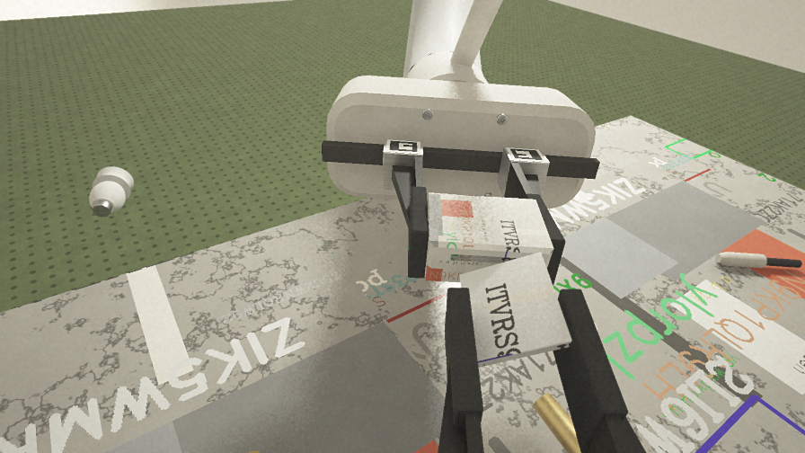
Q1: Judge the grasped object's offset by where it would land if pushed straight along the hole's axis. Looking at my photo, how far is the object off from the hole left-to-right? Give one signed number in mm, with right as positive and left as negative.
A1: +2.0 mm
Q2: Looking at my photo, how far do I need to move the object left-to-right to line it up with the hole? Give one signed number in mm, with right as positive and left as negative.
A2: -2.0 mm
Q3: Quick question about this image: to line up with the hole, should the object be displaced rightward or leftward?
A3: It should be displaced leftward.
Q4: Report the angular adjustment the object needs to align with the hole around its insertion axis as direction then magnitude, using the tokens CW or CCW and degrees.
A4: CW 25.6
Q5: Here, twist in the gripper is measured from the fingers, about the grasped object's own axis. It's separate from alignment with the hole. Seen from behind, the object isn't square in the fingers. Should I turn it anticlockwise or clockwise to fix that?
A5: clockwise
